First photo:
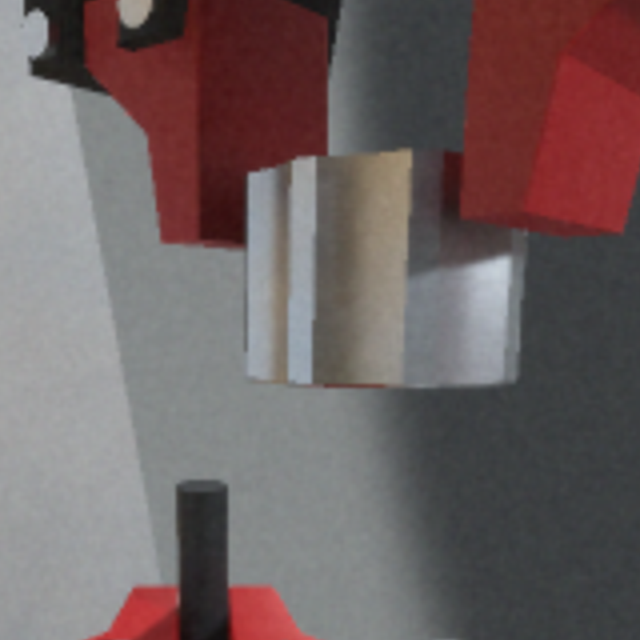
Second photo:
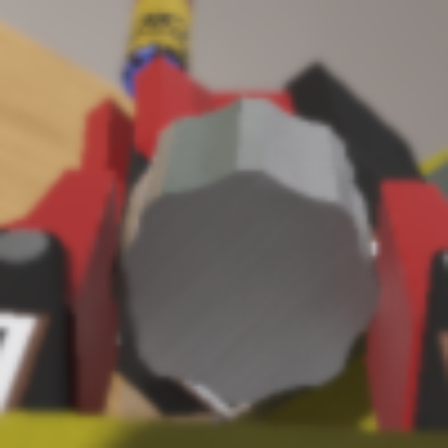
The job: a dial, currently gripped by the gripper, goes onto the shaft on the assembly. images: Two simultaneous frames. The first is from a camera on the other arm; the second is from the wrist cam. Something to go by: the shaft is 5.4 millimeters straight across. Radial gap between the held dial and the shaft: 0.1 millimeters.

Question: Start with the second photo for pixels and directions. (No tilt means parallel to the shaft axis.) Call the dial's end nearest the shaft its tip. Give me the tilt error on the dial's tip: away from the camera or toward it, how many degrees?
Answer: Away from the camera, 4°

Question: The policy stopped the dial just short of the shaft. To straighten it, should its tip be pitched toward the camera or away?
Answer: Its tip should be pitched toward the camera.

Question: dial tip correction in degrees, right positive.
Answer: -3

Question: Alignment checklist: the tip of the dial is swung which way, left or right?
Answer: right

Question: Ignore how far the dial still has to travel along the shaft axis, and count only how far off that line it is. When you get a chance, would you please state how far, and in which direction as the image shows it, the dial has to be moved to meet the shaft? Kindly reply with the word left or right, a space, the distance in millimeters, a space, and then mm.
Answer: left 13.7 mm

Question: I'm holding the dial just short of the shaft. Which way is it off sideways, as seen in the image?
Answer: Right.

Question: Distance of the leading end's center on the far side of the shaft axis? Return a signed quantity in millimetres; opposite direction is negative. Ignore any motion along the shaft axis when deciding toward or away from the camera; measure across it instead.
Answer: -11.9

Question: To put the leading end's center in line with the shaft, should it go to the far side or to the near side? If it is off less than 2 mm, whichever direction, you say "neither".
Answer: far side

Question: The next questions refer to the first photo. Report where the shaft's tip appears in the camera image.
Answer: (201, 485)

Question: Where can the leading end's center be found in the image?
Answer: (379, 379)

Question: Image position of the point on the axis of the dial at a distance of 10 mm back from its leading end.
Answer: (383, 278)

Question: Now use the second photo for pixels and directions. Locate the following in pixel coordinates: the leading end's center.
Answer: (247, 203)

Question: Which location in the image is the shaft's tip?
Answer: (138, 233)

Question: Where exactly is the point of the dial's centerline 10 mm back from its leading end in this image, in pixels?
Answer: (246, 245)

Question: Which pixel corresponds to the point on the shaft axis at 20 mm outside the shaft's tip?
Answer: (128, 329)

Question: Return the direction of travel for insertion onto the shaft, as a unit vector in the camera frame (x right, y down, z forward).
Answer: [-0.02, -0.42, 0.91]

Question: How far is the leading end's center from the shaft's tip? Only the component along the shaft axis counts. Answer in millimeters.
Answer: 11.1 mm

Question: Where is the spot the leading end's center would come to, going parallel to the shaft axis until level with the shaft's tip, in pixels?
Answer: (244, 158)

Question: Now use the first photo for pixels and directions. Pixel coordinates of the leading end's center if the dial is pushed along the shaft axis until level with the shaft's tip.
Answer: (374, 485)
